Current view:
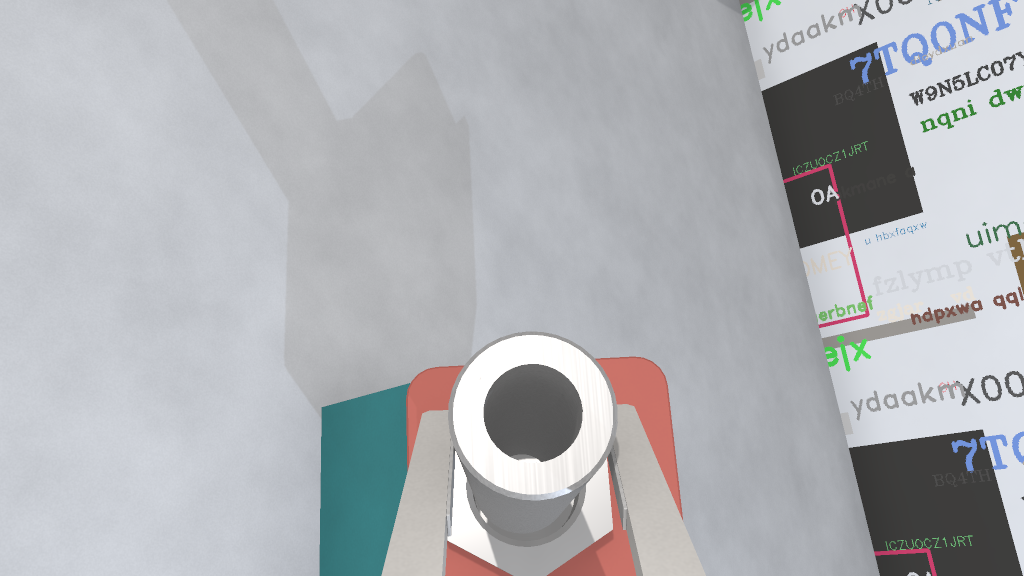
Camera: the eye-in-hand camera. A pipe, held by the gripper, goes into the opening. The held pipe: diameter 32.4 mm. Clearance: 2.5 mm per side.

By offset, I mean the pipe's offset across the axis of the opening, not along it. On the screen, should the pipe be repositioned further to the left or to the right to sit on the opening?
It should be repositioned further to the right.
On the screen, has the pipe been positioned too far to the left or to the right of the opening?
It has been positioned too far to the left.
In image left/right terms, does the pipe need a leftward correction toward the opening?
No
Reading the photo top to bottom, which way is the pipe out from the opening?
Toward the bottom
